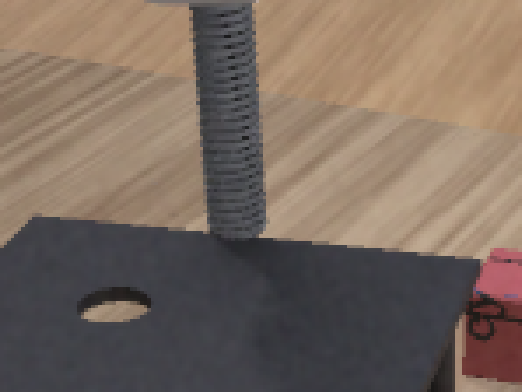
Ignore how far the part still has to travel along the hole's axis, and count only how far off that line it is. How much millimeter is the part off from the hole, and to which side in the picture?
20.3 mm to the right
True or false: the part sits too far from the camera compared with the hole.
True
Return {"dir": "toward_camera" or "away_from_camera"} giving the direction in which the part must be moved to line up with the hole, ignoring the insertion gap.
{"dir": "toward_camera"}
